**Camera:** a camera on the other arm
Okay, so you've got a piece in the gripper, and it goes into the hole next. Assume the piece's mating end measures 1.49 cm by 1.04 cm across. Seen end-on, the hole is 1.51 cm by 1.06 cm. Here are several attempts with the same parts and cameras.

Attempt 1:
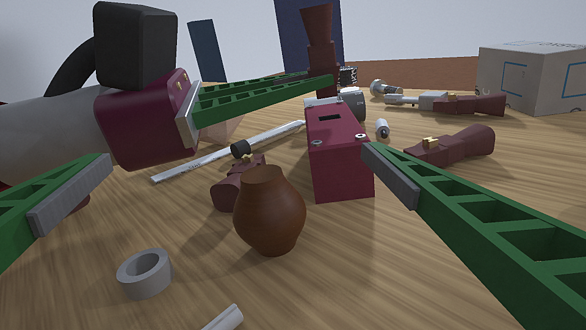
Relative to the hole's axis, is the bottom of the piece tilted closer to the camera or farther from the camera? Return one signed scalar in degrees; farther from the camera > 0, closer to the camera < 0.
3

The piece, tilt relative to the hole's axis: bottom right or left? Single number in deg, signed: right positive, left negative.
1

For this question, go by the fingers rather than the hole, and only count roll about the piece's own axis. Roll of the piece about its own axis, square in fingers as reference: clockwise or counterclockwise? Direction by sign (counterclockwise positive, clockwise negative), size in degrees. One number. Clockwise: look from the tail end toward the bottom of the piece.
-15
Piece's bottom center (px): (327, 96)

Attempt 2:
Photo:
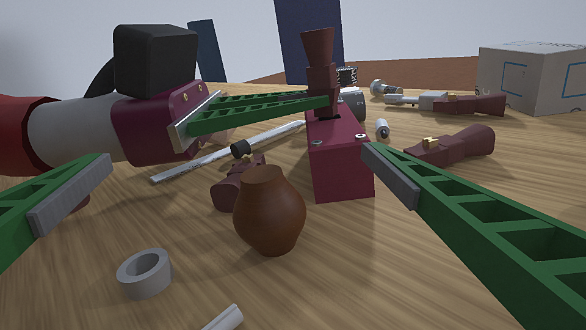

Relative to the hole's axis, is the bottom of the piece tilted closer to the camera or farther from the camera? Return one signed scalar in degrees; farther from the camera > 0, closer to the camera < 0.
0

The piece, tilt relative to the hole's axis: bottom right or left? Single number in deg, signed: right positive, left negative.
0

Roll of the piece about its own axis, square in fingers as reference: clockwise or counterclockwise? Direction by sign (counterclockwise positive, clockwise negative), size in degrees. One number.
-26
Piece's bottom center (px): (326, 115)

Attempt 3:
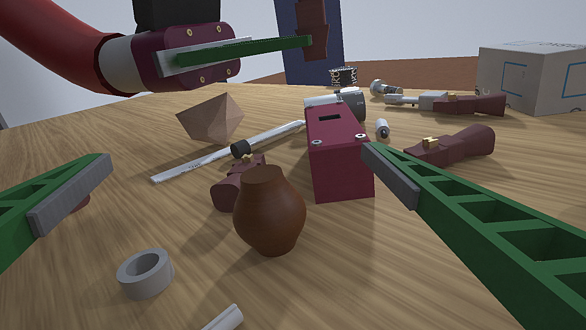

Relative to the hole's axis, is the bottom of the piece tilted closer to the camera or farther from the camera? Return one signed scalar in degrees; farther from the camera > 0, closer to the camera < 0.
0

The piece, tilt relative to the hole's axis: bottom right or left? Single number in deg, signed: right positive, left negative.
0

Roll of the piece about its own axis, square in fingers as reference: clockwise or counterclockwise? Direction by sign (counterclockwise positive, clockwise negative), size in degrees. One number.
19
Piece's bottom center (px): (316, 59)

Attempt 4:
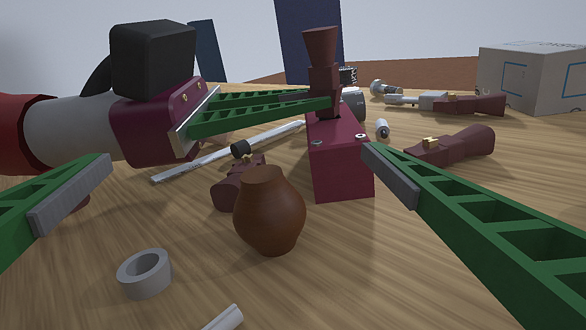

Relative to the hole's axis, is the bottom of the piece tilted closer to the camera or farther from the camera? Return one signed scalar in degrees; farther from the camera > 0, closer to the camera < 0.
4

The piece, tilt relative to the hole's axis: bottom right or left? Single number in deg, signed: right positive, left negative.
-1

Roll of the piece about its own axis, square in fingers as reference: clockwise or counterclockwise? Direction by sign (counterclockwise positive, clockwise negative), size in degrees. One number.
-29
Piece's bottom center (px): (327, 115)

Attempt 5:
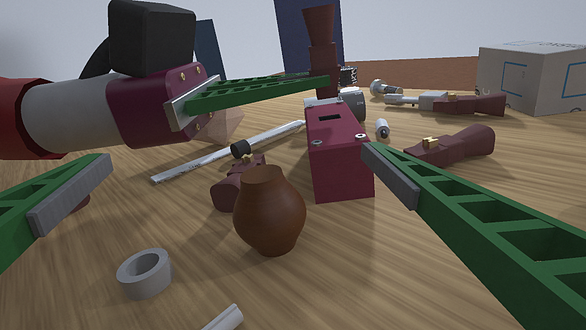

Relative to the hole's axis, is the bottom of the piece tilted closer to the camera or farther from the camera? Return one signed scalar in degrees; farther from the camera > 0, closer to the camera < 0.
0

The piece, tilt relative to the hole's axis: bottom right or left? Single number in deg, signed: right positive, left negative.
0

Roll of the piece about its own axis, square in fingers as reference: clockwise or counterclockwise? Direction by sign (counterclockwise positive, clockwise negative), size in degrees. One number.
0
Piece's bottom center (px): (327, 97)

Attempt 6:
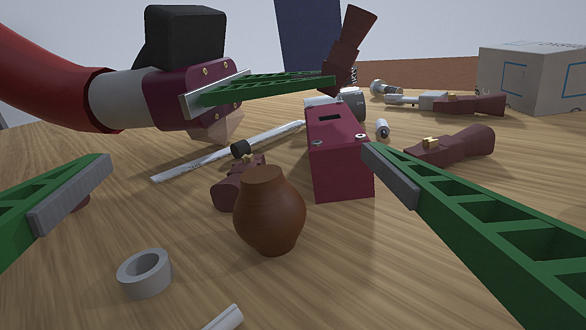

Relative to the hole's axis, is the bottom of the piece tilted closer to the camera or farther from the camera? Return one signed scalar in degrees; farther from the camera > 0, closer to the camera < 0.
-3

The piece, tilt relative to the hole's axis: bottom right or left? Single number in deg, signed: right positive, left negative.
-31

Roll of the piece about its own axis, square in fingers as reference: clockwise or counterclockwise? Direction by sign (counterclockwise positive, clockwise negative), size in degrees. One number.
-2
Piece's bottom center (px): (326, 93)

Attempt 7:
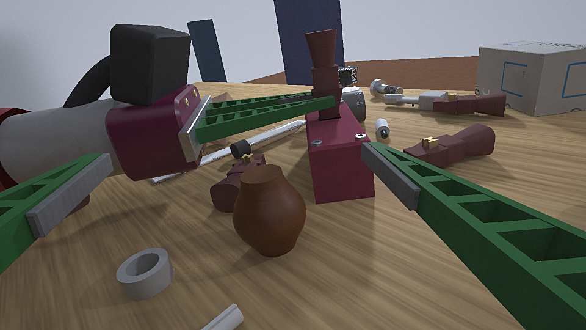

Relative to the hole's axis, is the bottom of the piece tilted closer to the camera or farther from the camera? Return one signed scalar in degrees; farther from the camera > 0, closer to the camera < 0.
0

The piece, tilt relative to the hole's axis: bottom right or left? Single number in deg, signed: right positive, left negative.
0

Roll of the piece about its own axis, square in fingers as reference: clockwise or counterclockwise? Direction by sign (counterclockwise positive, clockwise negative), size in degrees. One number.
-9
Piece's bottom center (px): (329, 116)

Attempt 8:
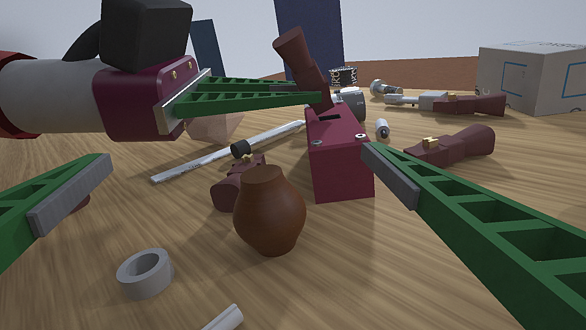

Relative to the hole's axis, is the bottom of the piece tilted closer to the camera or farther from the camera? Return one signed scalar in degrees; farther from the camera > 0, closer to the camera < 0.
16

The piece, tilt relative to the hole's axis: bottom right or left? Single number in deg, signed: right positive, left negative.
19

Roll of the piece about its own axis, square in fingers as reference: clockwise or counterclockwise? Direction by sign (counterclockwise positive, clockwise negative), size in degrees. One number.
-1
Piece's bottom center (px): (324, 108)
